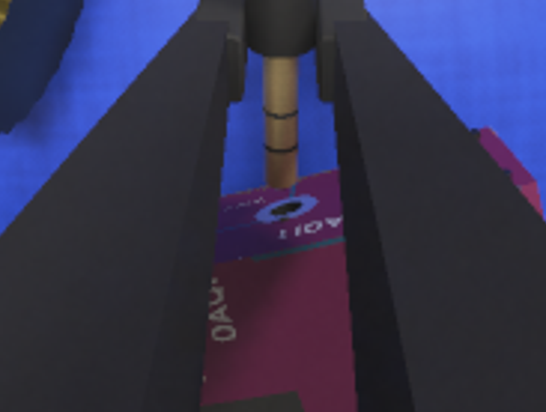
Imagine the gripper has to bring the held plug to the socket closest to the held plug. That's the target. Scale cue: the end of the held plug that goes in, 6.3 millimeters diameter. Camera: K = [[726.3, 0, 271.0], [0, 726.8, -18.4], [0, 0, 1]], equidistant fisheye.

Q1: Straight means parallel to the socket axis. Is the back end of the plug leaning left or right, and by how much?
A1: Right, 13°
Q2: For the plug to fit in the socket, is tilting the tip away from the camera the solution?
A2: No
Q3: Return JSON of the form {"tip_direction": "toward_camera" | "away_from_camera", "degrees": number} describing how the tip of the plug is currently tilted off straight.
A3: {"tip_direction": "away_from_camera", "degrees": 22}
